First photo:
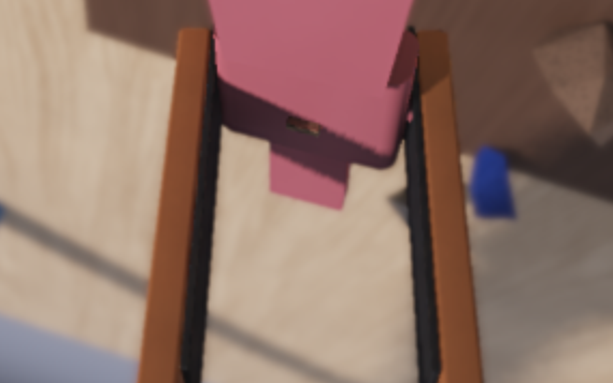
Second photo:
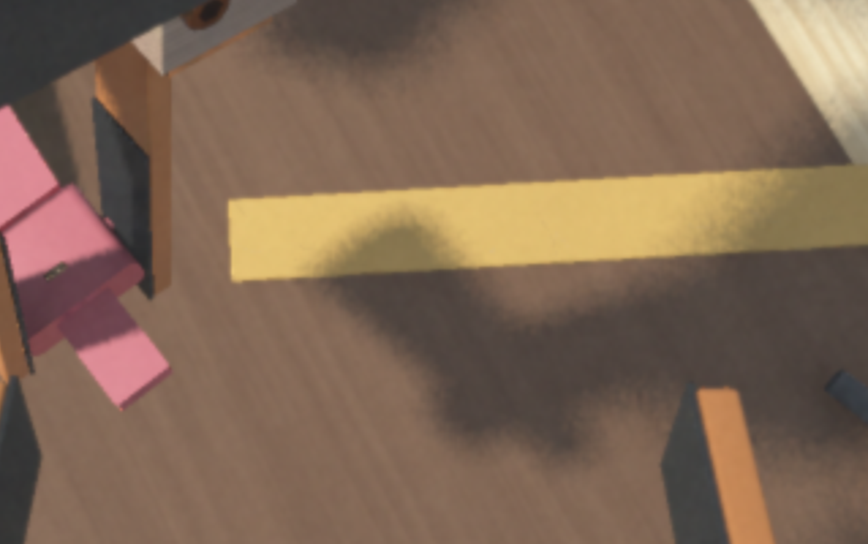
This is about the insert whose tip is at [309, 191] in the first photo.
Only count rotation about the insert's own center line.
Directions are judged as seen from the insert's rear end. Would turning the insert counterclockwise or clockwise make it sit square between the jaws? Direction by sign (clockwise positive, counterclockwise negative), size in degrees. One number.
-15
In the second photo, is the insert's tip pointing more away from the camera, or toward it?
Toward
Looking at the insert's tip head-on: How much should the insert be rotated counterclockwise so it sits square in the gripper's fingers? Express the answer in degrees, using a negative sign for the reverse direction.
-15
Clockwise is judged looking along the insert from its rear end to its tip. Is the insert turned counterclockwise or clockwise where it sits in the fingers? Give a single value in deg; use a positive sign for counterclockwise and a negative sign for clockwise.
-15
